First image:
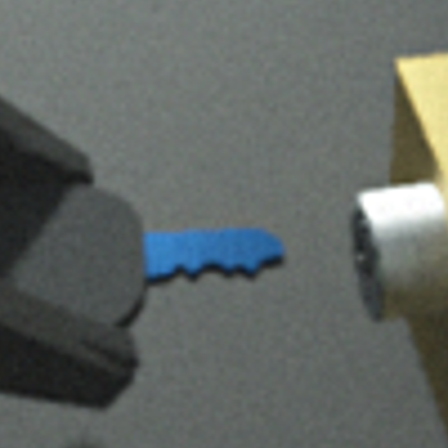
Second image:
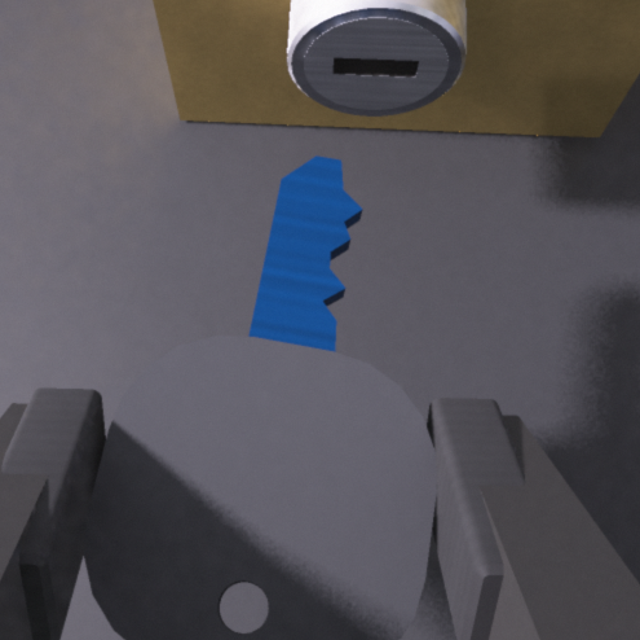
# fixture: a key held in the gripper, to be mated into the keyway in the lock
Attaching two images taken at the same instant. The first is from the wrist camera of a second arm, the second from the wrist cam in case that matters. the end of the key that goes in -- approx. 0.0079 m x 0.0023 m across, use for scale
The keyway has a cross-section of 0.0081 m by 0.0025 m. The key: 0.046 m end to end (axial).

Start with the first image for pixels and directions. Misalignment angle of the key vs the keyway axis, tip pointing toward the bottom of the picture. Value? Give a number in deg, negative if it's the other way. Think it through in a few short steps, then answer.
Tip at (283, 253)
30 mm back along its center line: (62, 266)
If it were straight, that would be at (63, 285)
The difference has a component of 19.2 px toward the top of the picture
At about 7.54 px/mm, that's 19.2 / 7.54 = 2.5 mm
Its back end leans asin(2.5 / 30) = 5° that way, so its tip points toward the bottom of the picture
So: 5
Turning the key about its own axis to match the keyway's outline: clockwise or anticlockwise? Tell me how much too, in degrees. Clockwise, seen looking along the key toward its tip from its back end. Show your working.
Across its tip, its midline runs from (282, 246) to (284, 259)
Matched to the keyway, that would run from (282, 247) to (284, 259)
So it's rolled about 2° clockwise
So: anticlockwise, 2°
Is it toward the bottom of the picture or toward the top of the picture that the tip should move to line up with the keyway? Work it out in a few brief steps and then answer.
Tip at (283, 253), keyway at (364, 258)
Gap along the axis ≈ 10.3 mm
Pushed straight in, it lands at (357, 242)
Its miss has a component of 17.3 px toward the top of the picture
Scale that way ≈ 7.45 px/mm
Offset = 17.3 / 7.45 = 2.3 mm
So: down
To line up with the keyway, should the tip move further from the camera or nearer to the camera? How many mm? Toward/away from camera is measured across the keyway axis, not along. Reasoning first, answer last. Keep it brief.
The first image: tip at (283, 253), keyway at (364, 258)
The second image: tip at (327, 164), keyway at (375, 67)
Let g be the gap along the axis, d the offset away from the first image's camera, and s the offset downward in the first image
s ≈ -2.3 mm
In the first image it looks 10.8 mm out along the axis: 0.98 g + 0.2 d = 10.8
In the second image it looks -4.1 mm across the axis (right is positive): -0.75 d + 0.67 s = -4.1
Solving: g = 10.3 mm, d = 3.4 mm
So: nearer, 3.4 mm
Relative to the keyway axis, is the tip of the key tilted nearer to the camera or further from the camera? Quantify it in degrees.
nearer, 5°
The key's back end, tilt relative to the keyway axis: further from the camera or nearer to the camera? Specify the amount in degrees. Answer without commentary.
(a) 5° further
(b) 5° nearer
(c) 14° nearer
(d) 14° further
a
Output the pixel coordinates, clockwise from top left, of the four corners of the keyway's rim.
(357, 231), (372, 273), (371, 287), (357, 244)
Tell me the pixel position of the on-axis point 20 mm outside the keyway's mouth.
(219, 280)
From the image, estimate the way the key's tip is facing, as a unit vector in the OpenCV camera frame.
[1.00, -0.05, 0.07]
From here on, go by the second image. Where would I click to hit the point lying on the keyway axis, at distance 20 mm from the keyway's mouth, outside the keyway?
(369, 256)
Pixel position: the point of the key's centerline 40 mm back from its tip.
(245, 599)
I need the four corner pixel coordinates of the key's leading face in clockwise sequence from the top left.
(316, 155), (341, 160), (339, 172), (314, 168)
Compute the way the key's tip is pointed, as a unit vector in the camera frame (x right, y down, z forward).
[0.19, -0.94, 0.29]
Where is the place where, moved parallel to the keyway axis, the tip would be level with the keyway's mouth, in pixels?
(332, 71)
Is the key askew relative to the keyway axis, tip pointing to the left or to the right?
right
